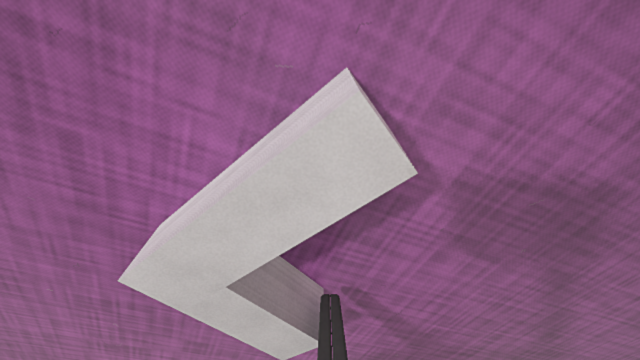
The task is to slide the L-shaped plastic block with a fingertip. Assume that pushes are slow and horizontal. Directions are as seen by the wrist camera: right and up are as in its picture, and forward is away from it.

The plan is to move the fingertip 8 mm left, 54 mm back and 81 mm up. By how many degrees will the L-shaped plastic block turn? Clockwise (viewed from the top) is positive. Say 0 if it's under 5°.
-22

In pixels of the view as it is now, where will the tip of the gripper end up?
[310, 113]

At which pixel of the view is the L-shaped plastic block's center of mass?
[258, 245]

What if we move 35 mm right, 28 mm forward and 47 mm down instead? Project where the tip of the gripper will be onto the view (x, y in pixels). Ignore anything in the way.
[382, 349]
